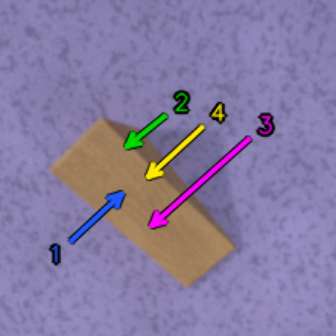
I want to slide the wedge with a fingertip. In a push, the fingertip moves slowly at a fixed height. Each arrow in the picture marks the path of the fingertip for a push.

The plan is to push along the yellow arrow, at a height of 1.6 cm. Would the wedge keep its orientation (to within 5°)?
Yes.
